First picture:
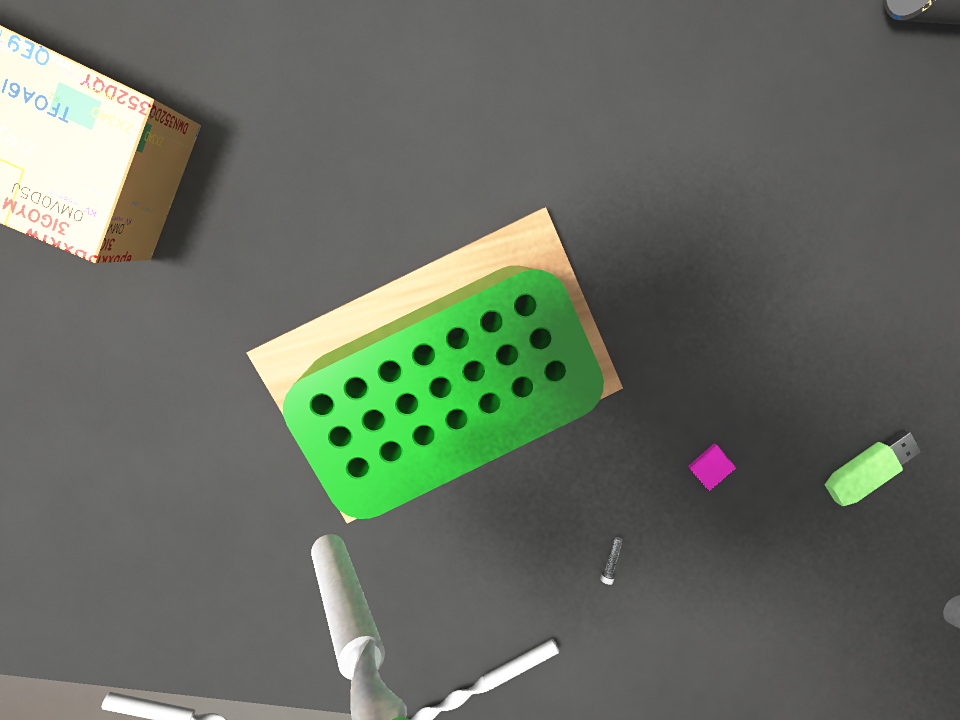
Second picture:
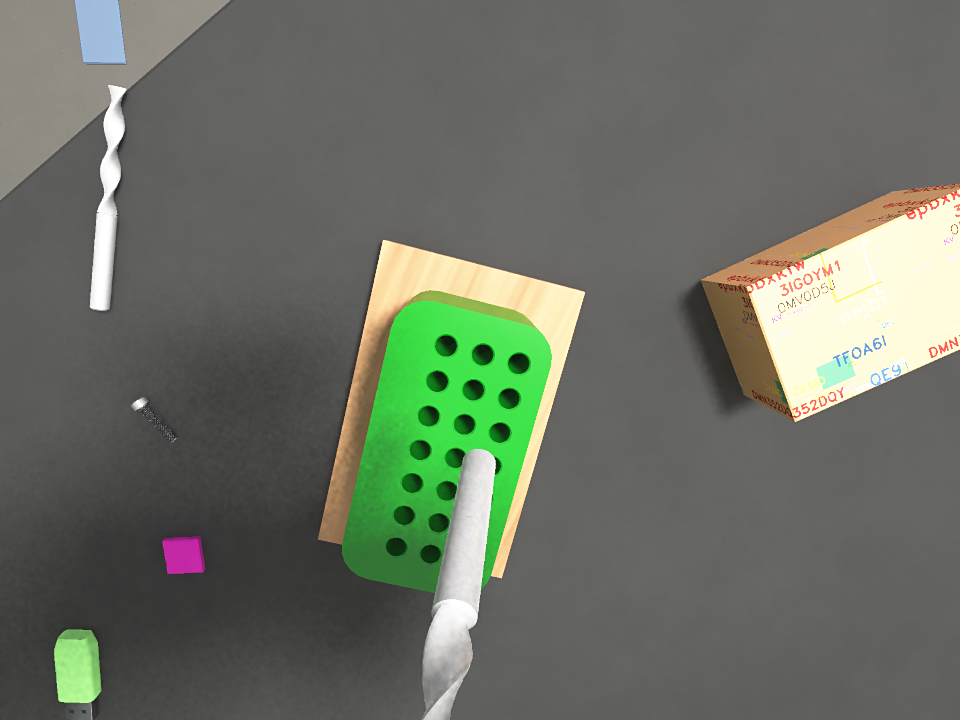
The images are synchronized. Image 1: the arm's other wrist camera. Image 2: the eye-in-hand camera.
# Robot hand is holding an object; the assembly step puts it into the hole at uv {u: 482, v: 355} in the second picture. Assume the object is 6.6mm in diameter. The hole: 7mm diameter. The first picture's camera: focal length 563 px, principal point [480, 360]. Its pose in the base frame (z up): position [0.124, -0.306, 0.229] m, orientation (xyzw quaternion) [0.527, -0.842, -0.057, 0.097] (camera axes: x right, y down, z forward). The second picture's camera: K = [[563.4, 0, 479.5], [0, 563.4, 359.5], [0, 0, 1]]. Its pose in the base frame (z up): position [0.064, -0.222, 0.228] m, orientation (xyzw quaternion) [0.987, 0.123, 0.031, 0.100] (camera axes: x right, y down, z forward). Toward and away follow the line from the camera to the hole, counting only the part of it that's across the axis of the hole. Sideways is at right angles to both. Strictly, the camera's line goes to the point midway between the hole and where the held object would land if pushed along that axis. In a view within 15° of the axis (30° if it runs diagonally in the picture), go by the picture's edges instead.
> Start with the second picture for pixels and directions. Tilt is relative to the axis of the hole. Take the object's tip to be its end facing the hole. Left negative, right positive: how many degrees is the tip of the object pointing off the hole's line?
8°

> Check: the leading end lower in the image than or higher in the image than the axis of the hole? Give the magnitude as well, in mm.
6.8 mm lower

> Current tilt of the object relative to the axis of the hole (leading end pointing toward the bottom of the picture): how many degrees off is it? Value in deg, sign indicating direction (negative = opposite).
-15

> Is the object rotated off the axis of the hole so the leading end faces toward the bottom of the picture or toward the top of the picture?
Up

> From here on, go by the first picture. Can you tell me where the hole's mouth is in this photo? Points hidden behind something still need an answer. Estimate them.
[340, 437]

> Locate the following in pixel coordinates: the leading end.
[327, 548]

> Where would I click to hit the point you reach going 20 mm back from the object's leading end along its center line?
[343, 599]

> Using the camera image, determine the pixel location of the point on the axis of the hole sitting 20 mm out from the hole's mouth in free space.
[331, 459]

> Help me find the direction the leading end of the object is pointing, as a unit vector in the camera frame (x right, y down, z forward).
[-0.38, -0.12, 0.92]

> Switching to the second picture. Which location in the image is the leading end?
[479, 460]

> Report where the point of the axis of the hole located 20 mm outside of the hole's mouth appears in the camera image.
[485, 368]

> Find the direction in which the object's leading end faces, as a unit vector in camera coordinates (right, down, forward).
[0.10, -0.45, 0.89]

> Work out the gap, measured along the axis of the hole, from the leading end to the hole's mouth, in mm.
73.5

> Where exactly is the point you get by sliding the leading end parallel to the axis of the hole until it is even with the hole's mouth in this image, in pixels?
[471, 375]

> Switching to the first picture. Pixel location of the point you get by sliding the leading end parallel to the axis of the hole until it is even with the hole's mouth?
[363, 431]

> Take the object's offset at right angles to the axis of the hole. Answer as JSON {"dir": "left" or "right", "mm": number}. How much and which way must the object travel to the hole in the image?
{"dir": "left", "mm": 6.4}

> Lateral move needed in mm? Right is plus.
-6.4 mm
